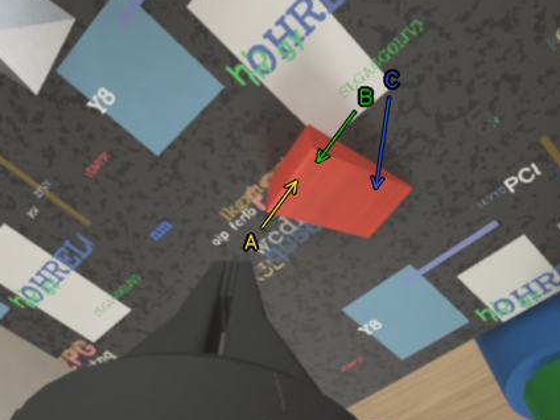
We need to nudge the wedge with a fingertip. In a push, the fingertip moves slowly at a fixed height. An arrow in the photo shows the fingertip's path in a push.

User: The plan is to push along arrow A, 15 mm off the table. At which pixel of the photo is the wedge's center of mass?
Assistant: (327, 184)

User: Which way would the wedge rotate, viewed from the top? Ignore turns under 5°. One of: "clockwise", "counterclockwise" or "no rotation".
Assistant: clockwise
